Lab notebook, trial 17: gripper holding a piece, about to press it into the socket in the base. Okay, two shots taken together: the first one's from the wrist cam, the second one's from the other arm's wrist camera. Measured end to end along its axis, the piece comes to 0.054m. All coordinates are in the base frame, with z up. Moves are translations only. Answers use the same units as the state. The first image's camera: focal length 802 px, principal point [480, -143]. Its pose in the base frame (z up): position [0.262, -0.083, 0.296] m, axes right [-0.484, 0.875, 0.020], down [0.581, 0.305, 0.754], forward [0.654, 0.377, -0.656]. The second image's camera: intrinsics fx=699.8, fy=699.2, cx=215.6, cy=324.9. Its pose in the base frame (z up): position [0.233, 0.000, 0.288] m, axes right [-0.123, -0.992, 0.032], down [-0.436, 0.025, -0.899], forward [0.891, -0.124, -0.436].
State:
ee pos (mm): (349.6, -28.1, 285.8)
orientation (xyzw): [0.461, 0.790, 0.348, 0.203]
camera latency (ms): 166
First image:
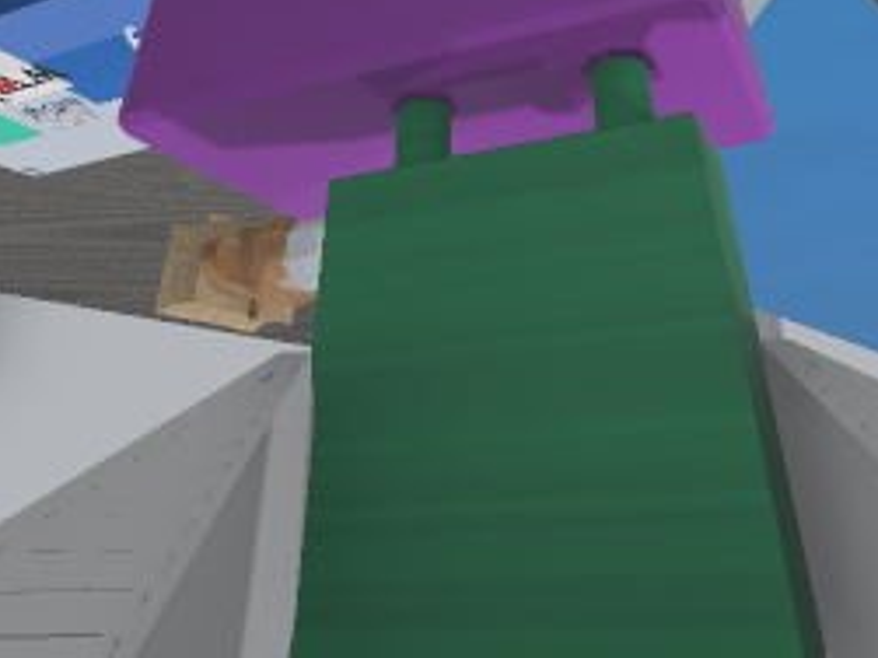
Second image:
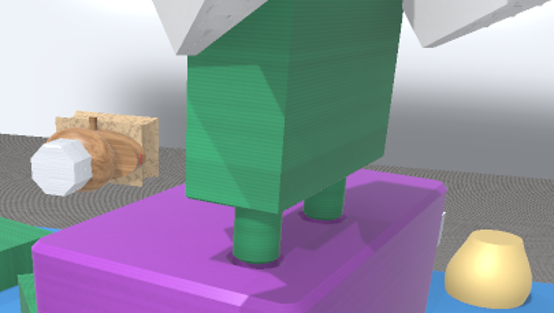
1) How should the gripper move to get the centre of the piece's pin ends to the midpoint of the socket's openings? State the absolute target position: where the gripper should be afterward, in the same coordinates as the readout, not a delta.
(349.6, -28.1, 285.6)

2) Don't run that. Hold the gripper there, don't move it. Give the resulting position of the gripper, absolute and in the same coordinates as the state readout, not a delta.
(349.6, -28.1, 285.8)
